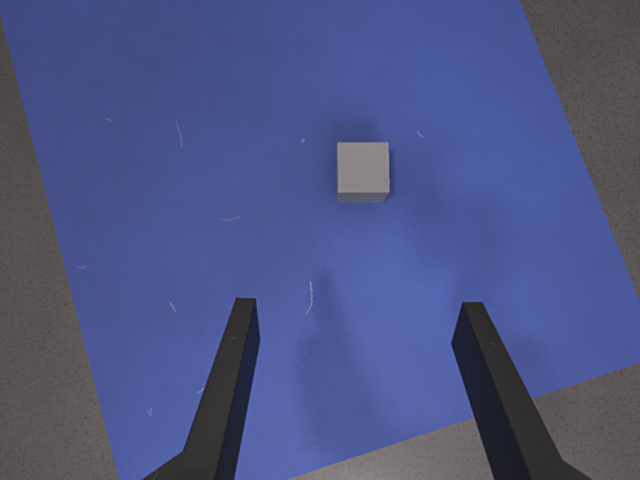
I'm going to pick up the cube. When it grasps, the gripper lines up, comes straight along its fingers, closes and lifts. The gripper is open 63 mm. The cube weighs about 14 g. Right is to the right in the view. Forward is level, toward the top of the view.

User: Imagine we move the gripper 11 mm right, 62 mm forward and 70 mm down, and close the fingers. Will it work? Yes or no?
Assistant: Yes

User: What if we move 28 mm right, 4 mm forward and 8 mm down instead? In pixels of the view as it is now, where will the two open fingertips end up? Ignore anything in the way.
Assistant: [343, 304] and [529, 308]

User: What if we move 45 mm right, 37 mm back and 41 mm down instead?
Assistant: [383, 401] and [538, 405]
